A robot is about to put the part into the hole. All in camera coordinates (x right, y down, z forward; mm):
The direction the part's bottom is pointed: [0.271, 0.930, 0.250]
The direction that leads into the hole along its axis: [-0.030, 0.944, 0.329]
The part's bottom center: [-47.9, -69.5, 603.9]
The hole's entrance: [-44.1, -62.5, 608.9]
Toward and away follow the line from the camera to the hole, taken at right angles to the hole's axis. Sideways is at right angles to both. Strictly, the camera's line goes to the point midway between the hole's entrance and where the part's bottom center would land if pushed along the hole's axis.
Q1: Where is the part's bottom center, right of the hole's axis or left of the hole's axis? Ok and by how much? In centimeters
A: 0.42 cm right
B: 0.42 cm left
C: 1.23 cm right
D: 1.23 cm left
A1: B
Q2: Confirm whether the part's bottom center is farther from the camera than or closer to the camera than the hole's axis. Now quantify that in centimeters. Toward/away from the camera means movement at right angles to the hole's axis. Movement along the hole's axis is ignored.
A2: Closer, 0.21 cm
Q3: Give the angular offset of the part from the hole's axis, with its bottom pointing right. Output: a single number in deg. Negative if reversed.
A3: 17.1
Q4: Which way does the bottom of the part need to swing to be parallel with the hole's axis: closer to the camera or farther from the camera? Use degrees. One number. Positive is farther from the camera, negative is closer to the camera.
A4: 5.4
